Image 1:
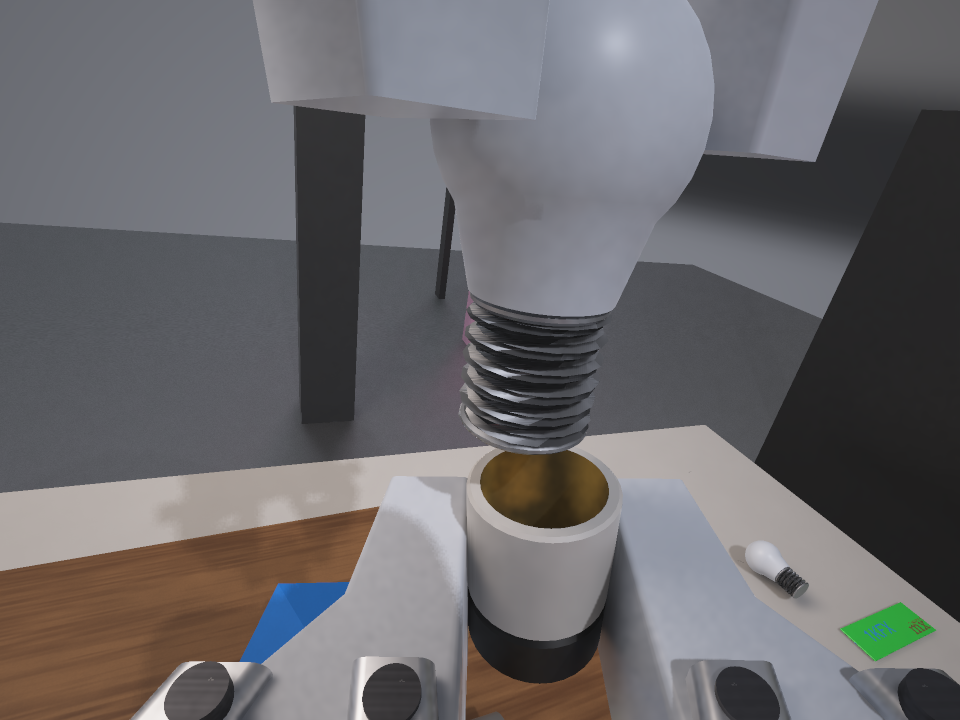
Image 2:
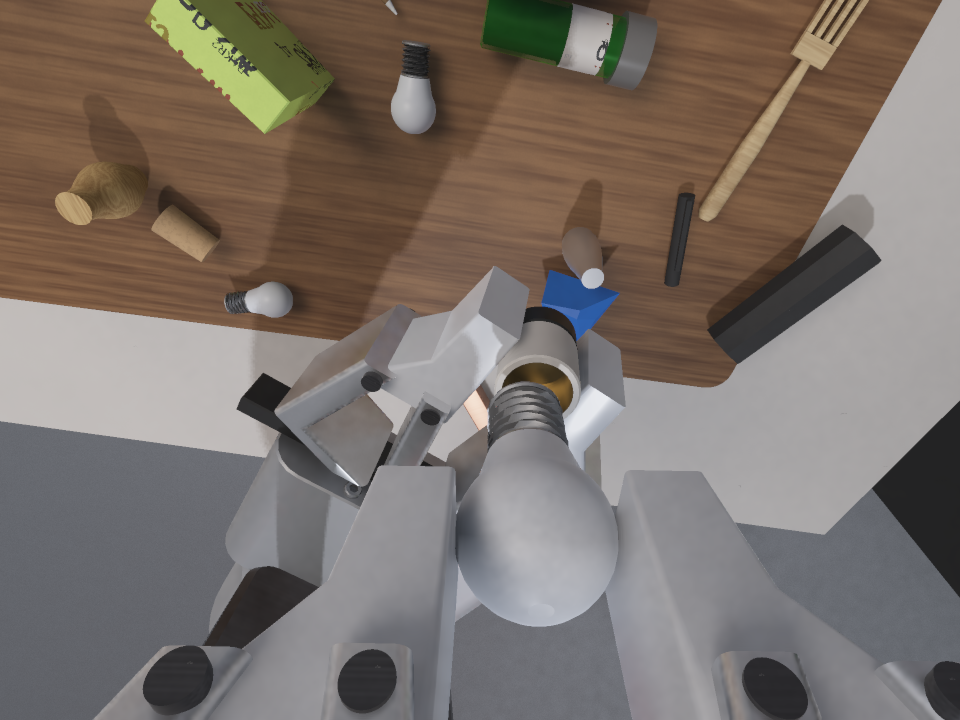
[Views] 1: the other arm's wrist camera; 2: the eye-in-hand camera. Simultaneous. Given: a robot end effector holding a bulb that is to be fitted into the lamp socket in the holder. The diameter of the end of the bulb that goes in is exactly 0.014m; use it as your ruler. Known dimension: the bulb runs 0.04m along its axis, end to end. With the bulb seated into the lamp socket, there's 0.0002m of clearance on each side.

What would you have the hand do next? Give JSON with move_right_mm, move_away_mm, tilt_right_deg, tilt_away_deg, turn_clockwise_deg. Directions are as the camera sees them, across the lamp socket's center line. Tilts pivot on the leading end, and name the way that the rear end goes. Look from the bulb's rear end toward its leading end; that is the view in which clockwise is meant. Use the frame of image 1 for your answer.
{"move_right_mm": 2.7, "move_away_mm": 0.3, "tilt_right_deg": -5, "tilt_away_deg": -3, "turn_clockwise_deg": 0}
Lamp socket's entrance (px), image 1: (543, 482)
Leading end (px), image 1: (522, 421)
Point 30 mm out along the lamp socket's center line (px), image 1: (564, 206)
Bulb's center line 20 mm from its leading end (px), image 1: (550, 228)
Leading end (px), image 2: (524, 410)
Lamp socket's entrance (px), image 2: (537, 393)
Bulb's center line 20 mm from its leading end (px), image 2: (531, 489)
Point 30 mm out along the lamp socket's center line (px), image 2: (532, 505)
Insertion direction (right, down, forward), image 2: [0.11, -0.53, 0.84]
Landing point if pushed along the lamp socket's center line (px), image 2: (526, 386)
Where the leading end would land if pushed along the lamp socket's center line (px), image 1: (519, 481)
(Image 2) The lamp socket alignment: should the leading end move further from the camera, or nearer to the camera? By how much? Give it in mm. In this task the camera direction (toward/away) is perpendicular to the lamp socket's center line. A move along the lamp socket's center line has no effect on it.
1.5 mm further
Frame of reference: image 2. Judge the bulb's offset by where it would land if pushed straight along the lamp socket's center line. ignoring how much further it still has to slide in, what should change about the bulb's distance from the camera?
make it farther
